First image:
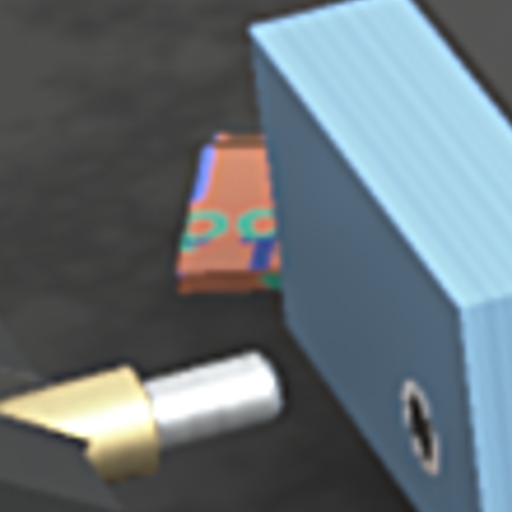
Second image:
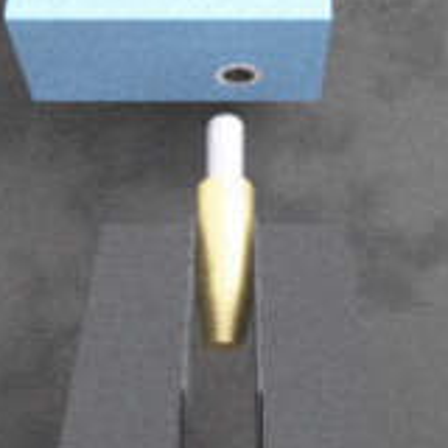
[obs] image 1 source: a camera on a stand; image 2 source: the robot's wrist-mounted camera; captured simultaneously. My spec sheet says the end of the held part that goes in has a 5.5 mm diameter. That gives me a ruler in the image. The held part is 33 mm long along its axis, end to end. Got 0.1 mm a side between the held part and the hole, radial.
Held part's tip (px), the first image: [272, 384]
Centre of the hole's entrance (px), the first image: [421, 427]
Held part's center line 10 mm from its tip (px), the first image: [152, 417]
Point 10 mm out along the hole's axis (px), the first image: [303, 460]
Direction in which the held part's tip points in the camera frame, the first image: [0.90, -0.25, 0.36]
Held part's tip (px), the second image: [225, 120]
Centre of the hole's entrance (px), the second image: [238, 75]
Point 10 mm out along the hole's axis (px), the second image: [238, 130]
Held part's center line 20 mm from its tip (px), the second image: [224, 248]
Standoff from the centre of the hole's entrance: 11.2 mm
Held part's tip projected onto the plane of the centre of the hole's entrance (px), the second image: [225, 57]
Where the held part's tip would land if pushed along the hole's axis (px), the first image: [404, 348]
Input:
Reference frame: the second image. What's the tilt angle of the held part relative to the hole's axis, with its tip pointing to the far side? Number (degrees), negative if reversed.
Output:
0.0
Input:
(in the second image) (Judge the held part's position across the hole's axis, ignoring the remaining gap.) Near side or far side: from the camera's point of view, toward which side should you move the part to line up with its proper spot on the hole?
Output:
Far side
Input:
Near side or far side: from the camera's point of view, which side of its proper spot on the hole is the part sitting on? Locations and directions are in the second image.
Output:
Near side
